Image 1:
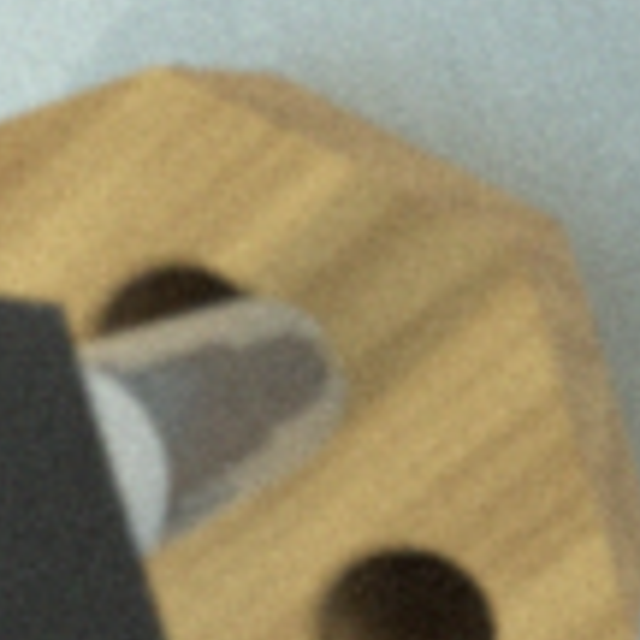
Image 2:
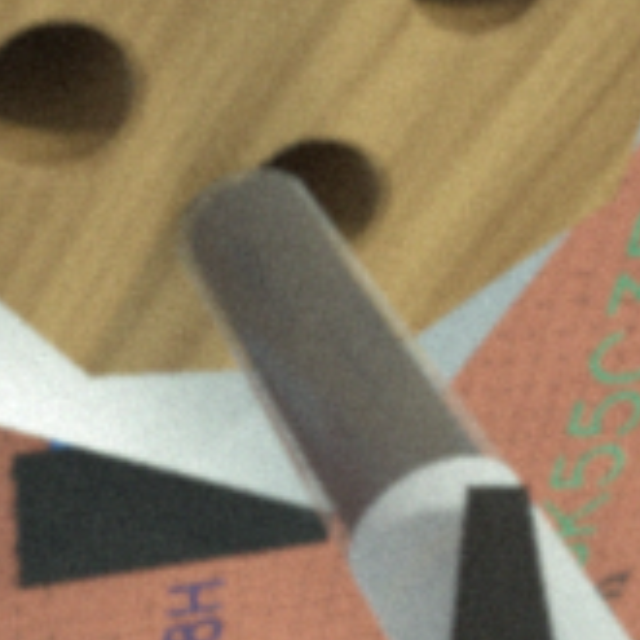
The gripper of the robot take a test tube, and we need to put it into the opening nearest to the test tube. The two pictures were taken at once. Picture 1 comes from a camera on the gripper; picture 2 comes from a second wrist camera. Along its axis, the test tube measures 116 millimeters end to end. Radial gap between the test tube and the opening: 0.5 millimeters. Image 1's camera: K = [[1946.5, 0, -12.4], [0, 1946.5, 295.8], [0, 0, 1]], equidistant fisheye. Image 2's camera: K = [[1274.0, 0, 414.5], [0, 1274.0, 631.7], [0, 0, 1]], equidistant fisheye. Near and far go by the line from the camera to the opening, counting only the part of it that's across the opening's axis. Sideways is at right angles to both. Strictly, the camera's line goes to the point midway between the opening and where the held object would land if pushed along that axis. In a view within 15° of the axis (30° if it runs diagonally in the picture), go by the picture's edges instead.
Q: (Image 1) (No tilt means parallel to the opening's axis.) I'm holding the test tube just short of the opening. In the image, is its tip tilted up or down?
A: Down

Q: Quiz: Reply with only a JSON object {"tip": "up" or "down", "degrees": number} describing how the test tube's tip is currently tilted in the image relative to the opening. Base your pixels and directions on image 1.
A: {"tip": "down", "degrees": 2}

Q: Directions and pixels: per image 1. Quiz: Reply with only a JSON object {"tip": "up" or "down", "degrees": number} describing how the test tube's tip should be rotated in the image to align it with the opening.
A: {"tip": "up", "degrees": 2}

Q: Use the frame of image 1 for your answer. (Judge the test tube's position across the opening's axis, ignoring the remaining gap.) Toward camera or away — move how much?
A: 7.0 mm away from the camera.

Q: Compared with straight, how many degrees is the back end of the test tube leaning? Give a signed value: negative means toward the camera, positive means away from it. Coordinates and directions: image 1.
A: +2°

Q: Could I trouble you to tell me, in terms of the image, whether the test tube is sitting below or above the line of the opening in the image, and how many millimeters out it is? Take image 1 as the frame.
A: Below, 6.7 mm

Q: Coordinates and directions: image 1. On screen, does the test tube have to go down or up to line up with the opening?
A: Up

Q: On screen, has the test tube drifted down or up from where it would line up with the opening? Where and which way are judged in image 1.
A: Down
